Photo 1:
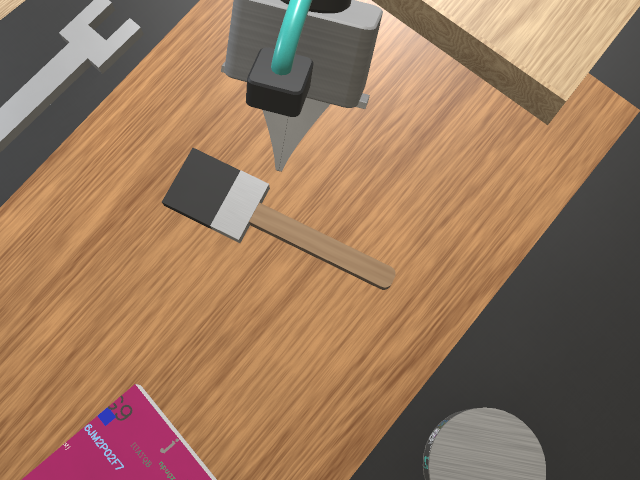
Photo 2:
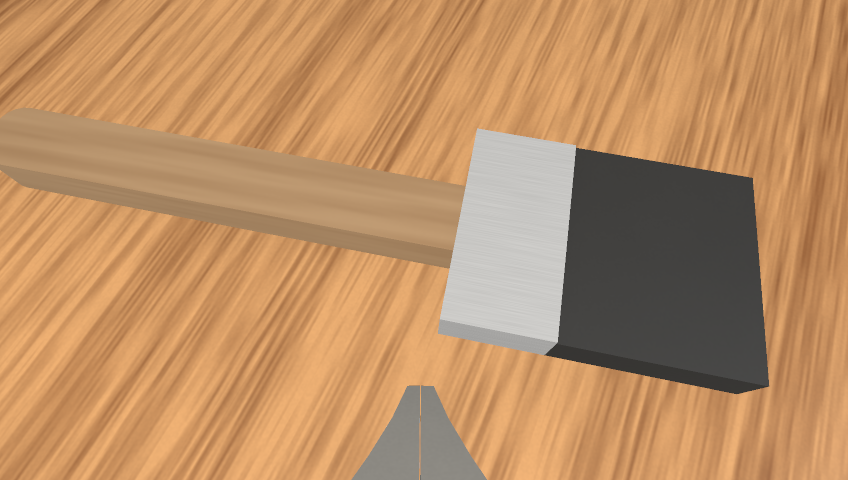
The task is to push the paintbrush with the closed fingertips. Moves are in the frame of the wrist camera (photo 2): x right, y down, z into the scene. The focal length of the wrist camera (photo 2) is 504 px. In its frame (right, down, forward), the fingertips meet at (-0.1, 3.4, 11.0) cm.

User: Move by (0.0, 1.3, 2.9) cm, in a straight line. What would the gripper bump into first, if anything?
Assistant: The table
